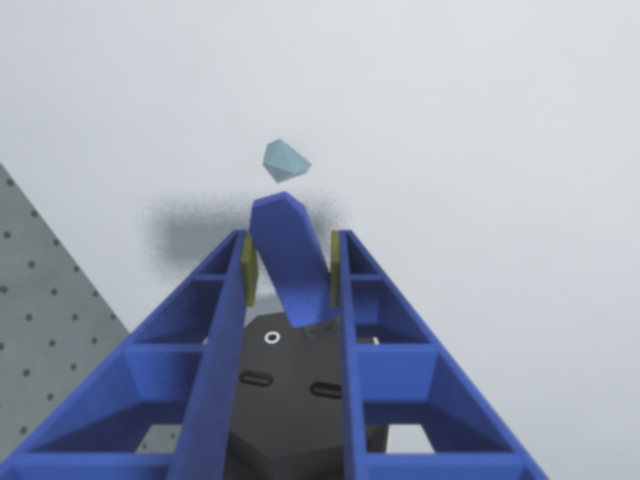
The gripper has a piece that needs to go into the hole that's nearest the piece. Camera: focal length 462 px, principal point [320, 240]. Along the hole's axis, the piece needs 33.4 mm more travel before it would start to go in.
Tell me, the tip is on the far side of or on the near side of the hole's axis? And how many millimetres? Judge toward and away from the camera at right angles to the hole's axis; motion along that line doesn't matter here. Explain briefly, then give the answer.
Tip at [324, 332], hole at [327, 390]
Gap along the axis ≈ 33.4 mm
Pushed straight in, it lands at [327, 396]
Its miss has a component of 6.6 px to the near side
Scale that way ≈ 2.43 px/mm
Offset = 6.6 / 2.43 = 2.7 mm
Answer: near side, 2.7 mm
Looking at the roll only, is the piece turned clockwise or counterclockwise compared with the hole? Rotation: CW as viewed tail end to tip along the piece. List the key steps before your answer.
Across its tip, its midline runs from [305, 336] to [343, 328]
Matched to the hole, that would run from [305, 333] to [342, 331]
So it's rolled about 13° counterclockwise
Answer: counterclockwise
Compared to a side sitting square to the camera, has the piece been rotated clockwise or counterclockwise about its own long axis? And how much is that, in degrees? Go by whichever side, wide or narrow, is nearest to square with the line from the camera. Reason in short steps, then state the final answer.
Across its tip, its midline runs from [305, 336] to [343, 328]
Square to the camera, that would run from [305, 340] to [342, 324]
So it's rolled about 15° clockwise
Answer: clockwise, 15 deg
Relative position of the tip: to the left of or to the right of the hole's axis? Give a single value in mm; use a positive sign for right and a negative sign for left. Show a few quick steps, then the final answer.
Tip at [324, 332], hole at [327, 390]
Gap along the axis ≈ 33.4 mm
Pushed straight in, it lands at [327, 396]
Its miss has a component of 0.5 px left
Scale that way ≈ 2.81 px/mm
Offset = 0.5 / 2.81 = 0.2 mm
Answer: -0.2
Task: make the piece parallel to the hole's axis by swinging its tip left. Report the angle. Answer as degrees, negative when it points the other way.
16
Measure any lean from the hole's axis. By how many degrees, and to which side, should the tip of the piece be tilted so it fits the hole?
16° to the left
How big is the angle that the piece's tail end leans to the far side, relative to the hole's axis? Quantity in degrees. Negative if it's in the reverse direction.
8
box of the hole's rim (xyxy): [309, 381, 345, 399]
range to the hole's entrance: 17.4 cm
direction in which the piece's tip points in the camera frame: [0.31, 0.83, 0.46]
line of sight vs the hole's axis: 35 deg
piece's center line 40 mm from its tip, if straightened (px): [318, 226]
